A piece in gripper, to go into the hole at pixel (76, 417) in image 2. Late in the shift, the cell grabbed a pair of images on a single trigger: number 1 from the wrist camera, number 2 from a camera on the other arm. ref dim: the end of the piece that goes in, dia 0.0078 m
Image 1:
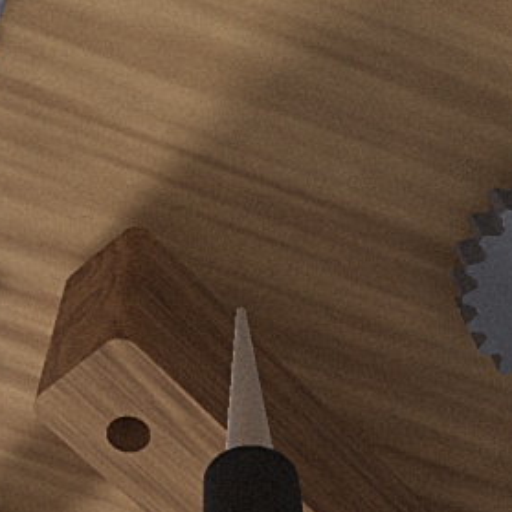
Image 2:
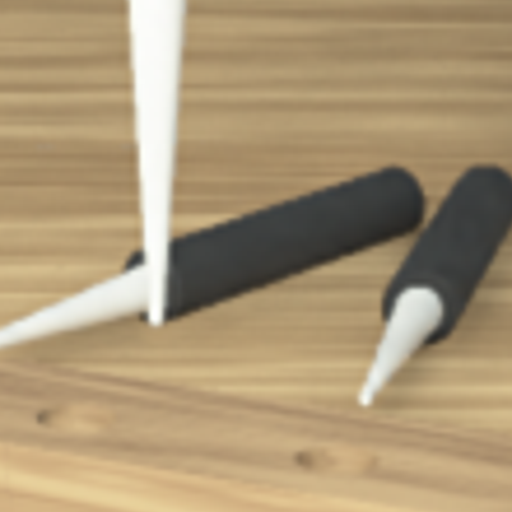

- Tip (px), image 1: (241, 310)
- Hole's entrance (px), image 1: (128, 434)
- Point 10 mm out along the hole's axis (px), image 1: (124, 466)
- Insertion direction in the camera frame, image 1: [0.10, -0.45, 0.89]
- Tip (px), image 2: (156, 321)
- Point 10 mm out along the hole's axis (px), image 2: (76, 330)
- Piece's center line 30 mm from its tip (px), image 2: (157, 74)
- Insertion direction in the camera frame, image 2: [-0.01, 0.95, 0.32]
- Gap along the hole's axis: 0.1 mm
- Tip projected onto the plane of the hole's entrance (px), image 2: (156, 322)
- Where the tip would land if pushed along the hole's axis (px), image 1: (241, 310)

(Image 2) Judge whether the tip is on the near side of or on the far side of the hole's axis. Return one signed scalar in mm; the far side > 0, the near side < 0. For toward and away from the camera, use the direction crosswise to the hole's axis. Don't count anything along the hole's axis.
34.6

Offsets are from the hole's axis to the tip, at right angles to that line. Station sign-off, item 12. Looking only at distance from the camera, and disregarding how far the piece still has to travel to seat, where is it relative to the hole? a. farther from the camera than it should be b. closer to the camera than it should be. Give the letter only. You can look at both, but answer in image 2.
a
